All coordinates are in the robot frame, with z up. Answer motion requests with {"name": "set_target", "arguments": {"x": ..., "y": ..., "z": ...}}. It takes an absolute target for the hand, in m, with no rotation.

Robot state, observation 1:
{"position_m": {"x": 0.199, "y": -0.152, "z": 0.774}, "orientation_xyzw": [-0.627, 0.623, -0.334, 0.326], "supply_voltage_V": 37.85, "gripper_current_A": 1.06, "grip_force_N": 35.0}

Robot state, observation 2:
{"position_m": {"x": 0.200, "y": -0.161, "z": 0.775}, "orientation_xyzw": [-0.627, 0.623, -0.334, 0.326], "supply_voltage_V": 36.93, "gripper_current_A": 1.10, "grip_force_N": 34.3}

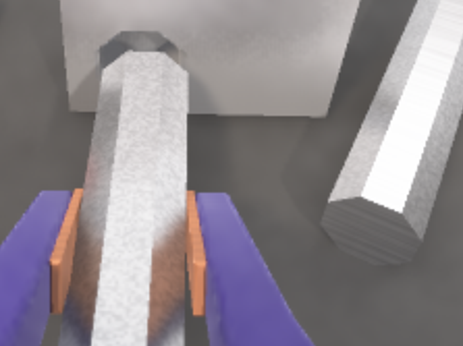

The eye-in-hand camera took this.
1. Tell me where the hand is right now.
{"x": 0.200, "y": -0.161, "z": 0.775}
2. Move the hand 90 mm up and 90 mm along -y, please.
{"name": "set_target", "arguments": {"x": 0.200, "y": -0.251, "z": 0.865}}
